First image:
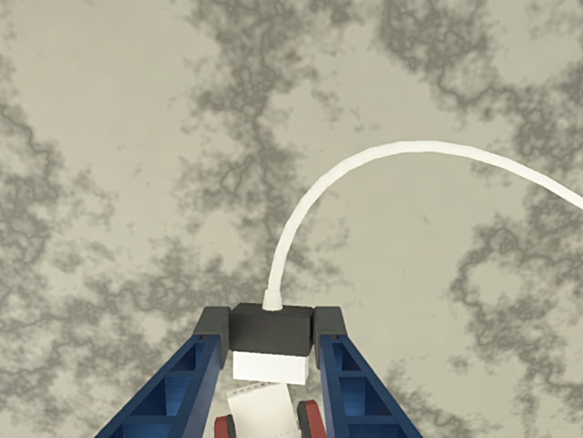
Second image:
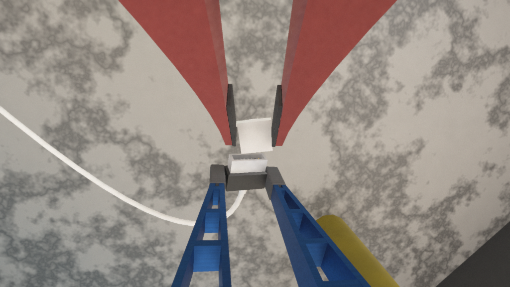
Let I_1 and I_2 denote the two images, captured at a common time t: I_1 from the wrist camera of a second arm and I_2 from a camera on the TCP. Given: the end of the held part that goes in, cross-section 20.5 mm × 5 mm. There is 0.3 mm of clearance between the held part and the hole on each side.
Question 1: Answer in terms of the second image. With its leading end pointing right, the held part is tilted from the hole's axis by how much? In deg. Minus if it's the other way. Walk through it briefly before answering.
Leading end at (256, 151)
20 mm back along its center line: (253, 122)
If it were straight, that would be at (262, 123)
The difference has a component of 8.6 px left
At about 1.6 px/mm, that's 8.6 / 1.6 = 5.4 mm
Its rear end leans asin(5.4 / 20) = 16° that way, so its leading end points right
So: 16
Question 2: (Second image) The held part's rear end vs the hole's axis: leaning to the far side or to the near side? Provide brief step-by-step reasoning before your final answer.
If it were straight, the held part would be seen about 61° from end-on
It's seen about 66° from end-on
Its rear end leans 66 - 61 = 5° to the far side, so its leading end points to the near side
So: far side
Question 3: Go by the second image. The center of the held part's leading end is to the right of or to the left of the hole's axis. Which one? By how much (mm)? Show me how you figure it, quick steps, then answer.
Leading end at (256, 151), hole at (248, 156)
Gap along the axis ≈ 4.1 mm
Pushed straight in, it lands at (255, 156)
Its miss has a component of 7.3 px right
Scale that way ≈ 1.51 px/mm
Offset = 7.3 / 1.51 = 4.8 mm
So: right, 4.8 mm
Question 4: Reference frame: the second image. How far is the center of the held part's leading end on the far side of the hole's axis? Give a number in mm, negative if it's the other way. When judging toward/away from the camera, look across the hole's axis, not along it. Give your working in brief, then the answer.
The second image: leading end at (256, 151), hole at (248, 156)
The first image: leading end at (256, 386), hole at (271, 376)
Let g be the gap along the axis, d the offset away from the second image's camera, and s the offset to the right in the second image
s ≈ 4.9 mm
In the second image it looks 4.7 mm out along the axis: 0.86 g + 0.52 d - 0.01 s = 4.7
In the first image it looks 3.3 mm out along the axis: 0.93 g - 0.37 d + 0.07 s = 3.3
Solving: g = 4.1 mm, d = 2.3 mm
So: 2.3
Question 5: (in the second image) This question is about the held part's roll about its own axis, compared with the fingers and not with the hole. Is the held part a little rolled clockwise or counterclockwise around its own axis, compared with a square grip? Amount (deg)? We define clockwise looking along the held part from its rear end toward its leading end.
counterclockwise, 1°
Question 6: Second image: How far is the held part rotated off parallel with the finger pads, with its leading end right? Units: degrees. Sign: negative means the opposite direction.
7
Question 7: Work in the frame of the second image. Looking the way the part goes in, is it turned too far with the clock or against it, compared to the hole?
With it
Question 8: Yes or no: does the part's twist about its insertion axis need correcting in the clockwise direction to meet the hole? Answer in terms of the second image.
No
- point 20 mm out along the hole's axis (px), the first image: (270, 432)
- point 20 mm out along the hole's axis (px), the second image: (253, 129)
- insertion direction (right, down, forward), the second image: [-0.16, 0.87, 0.46]
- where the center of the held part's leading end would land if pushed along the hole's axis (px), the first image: (256, 374)
